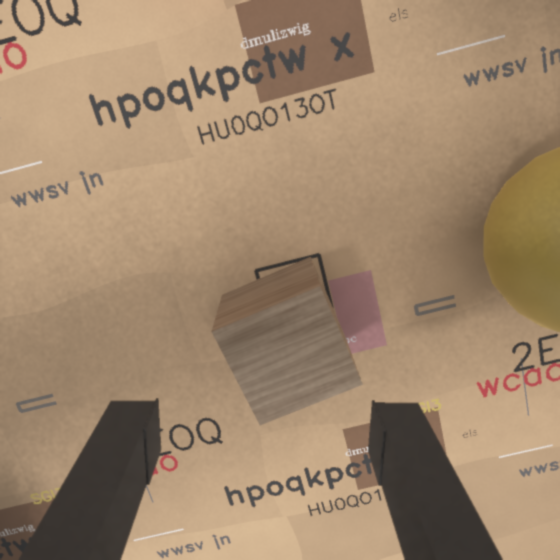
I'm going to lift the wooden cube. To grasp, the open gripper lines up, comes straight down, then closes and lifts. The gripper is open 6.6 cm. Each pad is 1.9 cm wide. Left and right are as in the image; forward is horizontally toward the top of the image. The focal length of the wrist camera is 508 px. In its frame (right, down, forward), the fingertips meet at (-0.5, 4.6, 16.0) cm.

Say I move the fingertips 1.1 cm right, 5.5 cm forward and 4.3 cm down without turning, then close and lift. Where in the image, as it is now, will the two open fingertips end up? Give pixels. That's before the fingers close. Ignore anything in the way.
(204, 225) and (384, 228)

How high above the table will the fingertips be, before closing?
2.3 cm

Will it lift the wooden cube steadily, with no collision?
No.

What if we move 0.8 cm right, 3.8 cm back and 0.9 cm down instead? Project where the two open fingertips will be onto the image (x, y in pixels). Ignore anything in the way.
(194, 505) and (380, 505)

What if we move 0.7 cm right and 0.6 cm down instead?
(185, 413) and (386, 414)

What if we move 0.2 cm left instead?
(155, 424) and (364, 425)

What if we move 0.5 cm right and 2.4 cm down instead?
(189, 387) and (372, 388)

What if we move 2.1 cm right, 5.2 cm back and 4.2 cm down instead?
(239, 475) and (394, 476)

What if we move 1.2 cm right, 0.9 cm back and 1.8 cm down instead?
(206, 418) and (392, 420)

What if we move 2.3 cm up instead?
(142, 472) and (385, 473)

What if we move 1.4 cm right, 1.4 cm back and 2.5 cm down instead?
(214, 419) and (392, 420)
